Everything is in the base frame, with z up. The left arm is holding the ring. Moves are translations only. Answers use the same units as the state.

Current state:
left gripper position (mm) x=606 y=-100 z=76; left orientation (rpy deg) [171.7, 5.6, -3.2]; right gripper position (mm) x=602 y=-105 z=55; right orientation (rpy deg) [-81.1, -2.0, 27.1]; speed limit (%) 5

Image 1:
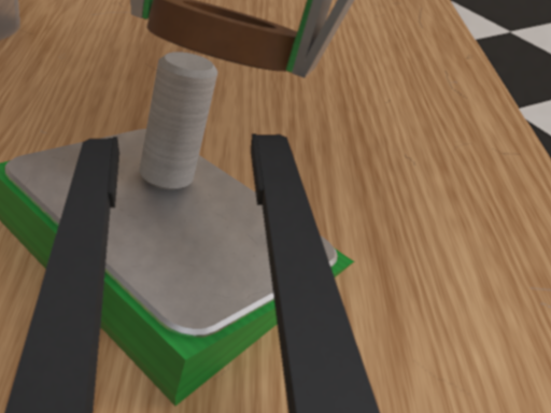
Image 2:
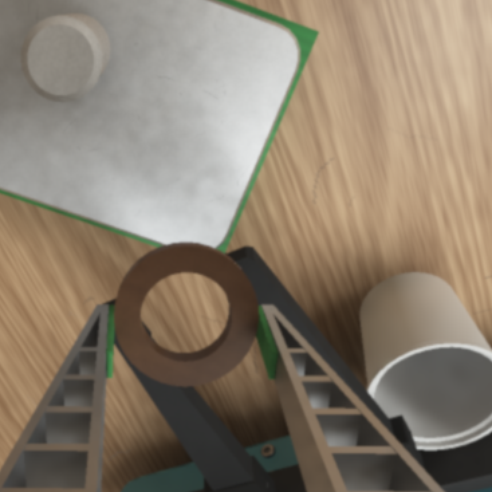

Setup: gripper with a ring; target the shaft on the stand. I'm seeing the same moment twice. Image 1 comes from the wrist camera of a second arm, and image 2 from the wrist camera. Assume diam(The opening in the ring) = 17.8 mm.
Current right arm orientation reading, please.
[-81.1, -2.0, 27.1]

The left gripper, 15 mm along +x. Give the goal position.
x=621 y=-100 z=76
